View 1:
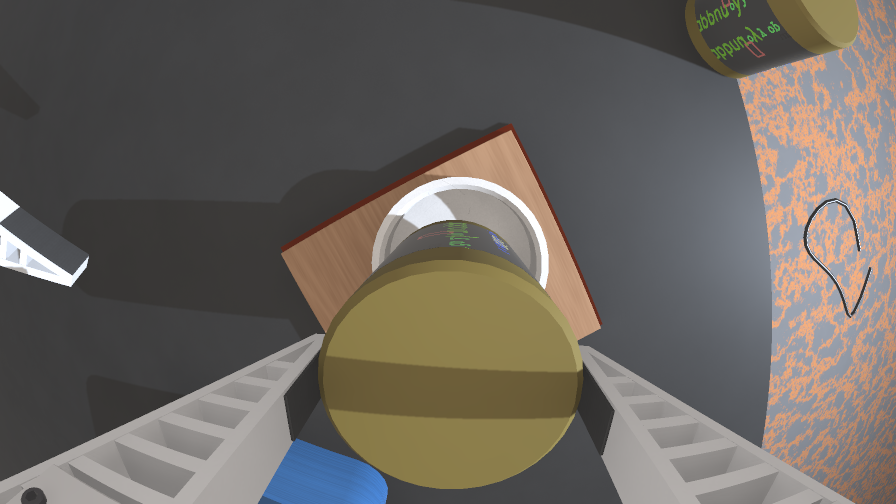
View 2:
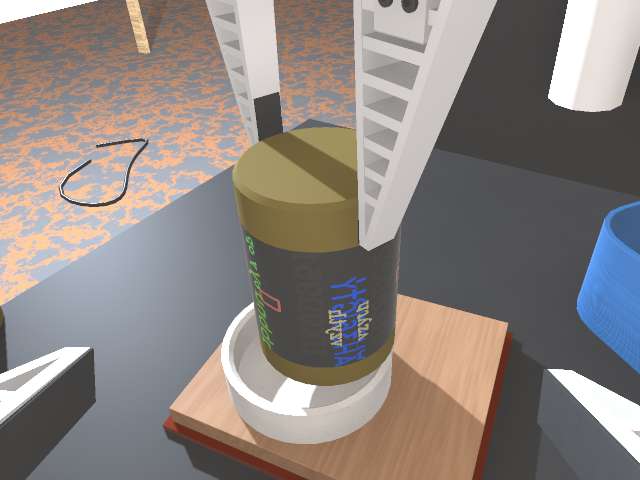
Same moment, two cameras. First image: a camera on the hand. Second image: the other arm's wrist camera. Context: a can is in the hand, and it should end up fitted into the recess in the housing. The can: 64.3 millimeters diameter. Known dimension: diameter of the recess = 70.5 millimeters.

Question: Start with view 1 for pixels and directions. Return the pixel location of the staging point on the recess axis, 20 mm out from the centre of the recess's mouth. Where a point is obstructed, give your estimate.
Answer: [460, 278]
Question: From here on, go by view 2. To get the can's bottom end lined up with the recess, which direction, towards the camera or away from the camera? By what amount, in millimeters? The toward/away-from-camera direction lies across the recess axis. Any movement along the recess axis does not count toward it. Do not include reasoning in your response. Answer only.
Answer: towards, 3.6 mm
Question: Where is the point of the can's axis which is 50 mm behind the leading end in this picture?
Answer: [322, 251]
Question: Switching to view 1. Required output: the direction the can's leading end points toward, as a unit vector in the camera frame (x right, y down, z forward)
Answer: [0.01, -0.18, 0.98]
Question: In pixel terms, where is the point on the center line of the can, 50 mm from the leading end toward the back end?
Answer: [452, 330]
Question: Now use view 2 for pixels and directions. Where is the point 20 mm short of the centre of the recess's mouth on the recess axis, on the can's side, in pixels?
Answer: [304, 311]
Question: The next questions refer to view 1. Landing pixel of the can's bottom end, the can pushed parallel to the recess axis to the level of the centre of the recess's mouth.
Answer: [454, 289]
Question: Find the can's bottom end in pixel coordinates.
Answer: [454, 289]
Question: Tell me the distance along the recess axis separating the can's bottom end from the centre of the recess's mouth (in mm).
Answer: 0.5 mm
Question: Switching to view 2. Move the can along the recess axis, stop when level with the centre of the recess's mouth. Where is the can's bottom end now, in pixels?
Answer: [327, 334]
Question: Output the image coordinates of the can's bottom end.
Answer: [327, 333]
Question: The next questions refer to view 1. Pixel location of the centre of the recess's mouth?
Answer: [460, 267]
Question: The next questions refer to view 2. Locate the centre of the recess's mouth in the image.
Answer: [306, 341]
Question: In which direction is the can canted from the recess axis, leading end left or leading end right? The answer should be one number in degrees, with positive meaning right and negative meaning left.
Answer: 0
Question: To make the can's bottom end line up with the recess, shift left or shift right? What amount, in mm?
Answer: left, 10.0 mm
